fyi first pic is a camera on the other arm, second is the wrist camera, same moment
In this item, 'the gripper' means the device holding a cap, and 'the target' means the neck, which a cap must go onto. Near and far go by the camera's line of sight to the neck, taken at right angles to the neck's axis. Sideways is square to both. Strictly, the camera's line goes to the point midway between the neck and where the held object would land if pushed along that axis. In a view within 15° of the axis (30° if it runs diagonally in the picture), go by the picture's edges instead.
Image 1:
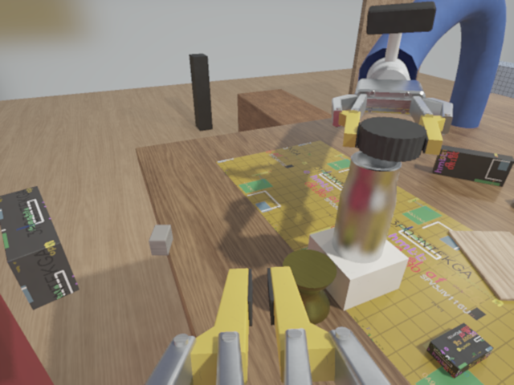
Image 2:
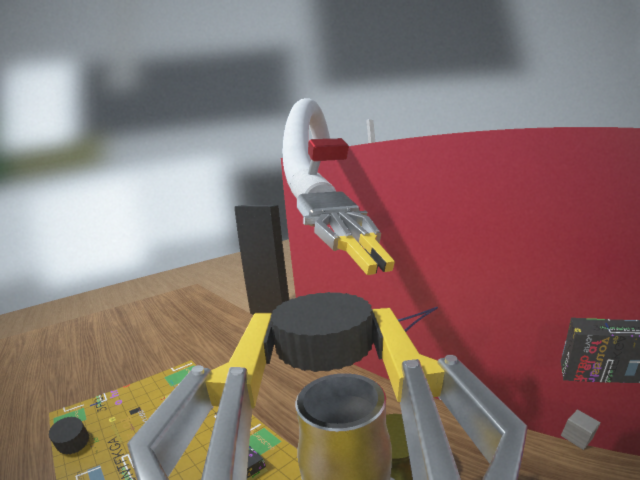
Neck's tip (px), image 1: (376, 159)
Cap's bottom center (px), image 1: (387, 148)
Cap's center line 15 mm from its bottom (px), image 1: (392, 131)
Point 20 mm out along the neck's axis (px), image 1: (380, 138)
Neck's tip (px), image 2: (340, 398)
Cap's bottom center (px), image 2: (324, 343)
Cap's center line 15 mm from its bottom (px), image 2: (321, 317)
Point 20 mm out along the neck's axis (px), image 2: (337, 364)
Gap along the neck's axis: 19.7 mm
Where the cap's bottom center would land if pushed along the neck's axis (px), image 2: (327, 375)
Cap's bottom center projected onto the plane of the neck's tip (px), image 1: (382, 170)

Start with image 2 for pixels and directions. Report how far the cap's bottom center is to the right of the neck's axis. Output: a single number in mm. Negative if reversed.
-5.5

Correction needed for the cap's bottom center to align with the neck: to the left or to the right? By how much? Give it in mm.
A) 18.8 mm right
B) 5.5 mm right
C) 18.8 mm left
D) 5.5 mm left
B

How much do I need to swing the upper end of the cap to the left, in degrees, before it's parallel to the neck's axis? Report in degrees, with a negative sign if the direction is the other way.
0

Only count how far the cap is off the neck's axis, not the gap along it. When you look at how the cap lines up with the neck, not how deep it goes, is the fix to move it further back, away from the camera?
No

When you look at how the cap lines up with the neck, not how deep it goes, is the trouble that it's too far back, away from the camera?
Yes

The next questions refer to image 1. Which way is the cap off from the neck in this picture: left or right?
right

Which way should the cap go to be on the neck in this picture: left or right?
left
